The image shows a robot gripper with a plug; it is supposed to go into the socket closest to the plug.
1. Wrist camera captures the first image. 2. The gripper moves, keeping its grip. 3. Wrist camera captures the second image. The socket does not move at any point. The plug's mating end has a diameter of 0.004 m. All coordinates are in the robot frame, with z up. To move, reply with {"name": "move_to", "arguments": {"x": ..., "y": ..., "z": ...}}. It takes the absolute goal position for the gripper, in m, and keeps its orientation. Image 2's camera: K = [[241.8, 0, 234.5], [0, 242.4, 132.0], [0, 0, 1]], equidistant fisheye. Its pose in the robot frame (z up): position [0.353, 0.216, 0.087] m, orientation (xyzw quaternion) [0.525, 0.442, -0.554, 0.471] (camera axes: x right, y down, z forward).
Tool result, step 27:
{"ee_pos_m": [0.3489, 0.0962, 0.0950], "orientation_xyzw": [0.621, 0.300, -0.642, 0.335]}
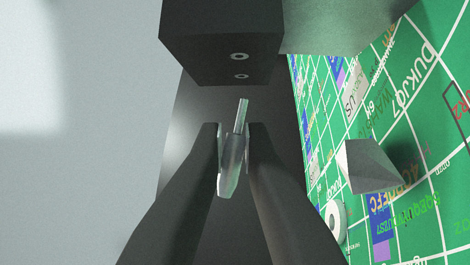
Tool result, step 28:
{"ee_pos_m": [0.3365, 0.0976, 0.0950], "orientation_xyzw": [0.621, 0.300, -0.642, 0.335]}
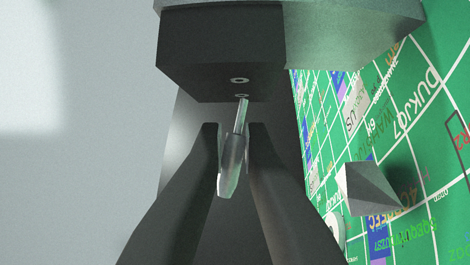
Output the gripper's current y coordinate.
0.0976 m
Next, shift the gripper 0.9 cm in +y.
{"name": "move_to", "arguments": {"x": 0.3365, "y": 0.1066, "z": 0.0950}}
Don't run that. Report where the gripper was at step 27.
[0.3489, 0.0962, 0.0950]
